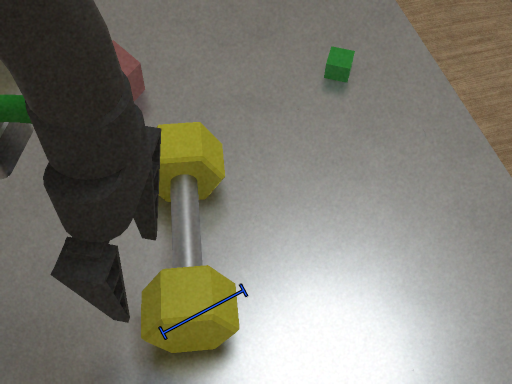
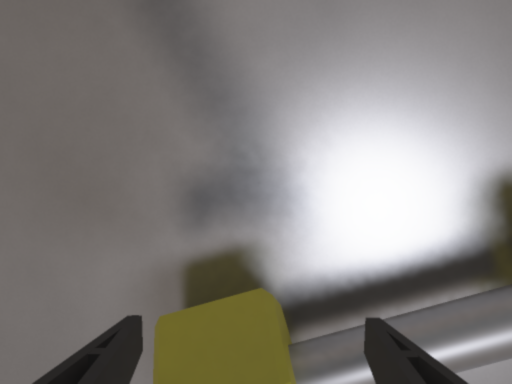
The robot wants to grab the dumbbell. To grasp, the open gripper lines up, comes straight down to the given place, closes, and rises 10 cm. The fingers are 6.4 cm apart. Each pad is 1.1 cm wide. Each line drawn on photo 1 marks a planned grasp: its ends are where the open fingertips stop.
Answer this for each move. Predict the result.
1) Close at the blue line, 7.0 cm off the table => The fingers miss it, and close on air.
